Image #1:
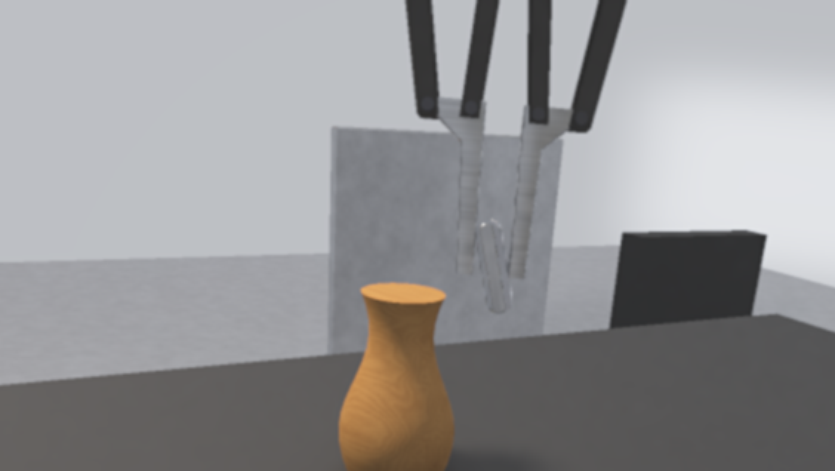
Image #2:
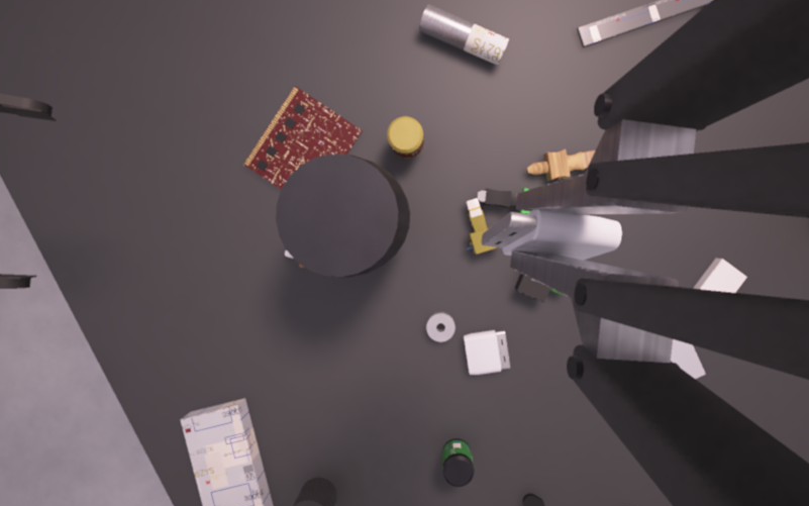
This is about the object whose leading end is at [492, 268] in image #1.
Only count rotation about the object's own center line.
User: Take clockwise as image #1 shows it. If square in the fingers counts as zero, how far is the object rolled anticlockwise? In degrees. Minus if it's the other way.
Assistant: 15
